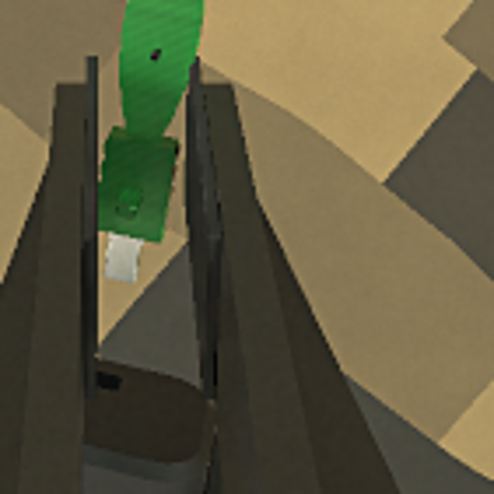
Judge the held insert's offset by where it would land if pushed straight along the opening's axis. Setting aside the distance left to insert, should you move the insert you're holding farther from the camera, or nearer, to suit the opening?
Nearer
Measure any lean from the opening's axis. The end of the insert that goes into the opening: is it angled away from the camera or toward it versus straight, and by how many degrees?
Toward the camera, 4°
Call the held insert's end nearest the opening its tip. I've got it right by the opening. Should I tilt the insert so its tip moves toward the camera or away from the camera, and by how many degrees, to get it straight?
Tip away from the camera, 4°
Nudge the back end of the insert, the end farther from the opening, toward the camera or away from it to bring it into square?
Toward the camera
